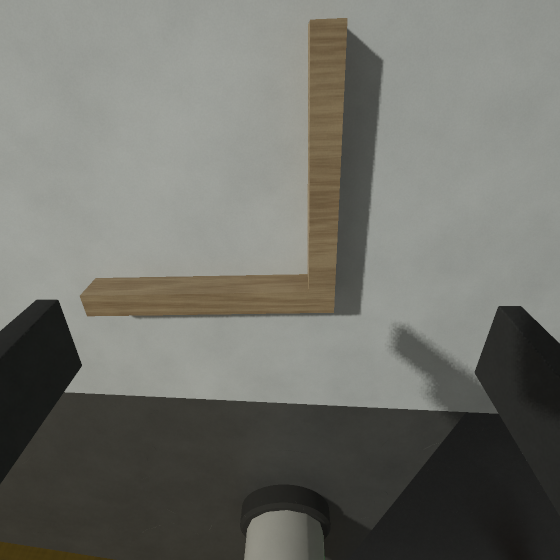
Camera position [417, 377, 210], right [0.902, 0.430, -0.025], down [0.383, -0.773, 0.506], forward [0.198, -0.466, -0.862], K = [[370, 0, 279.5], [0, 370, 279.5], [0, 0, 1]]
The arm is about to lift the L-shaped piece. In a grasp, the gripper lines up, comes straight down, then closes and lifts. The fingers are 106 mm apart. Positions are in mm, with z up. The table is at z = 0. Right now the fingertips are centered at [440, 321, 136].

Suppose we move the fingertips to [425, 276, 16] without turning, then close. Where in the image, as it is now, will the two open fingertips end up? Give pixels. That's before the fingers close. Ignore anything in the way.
[137, 250] and [318, 252]

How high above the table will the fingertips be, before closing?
16 mm

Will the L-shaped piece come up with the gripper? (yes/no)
no

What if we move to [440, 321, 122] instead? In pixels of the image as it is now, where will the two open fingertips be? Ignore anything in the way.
[95, 305] and [463, 310]

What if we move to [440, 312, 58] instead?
[156, 239] and [392, 241]

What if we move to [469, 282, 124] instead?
[153, 422] and [458, 428]

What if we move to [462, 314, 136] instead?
[145, 381] and [529, 388]

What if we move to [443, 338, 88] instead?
[157, 217] and [461, 220]
